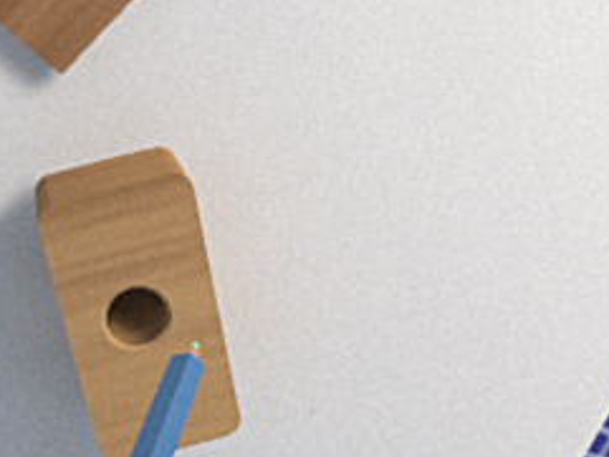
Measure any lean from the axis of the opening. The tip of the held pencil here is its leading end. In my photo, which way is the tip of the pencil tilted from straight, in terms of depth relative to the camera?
Away from the camera

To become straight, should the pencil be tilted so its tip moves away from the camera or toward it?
It should be tilted so its tip moves toward the camera.

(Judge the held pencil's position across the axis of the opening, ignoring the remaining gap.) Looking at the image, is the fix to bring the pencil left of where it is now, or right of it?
The fix is to bring it left.

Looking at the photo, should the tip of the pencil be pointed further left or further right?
It should be pointed further left.

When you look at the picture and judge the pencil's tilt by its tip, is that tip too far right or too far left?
The tip is too far right.
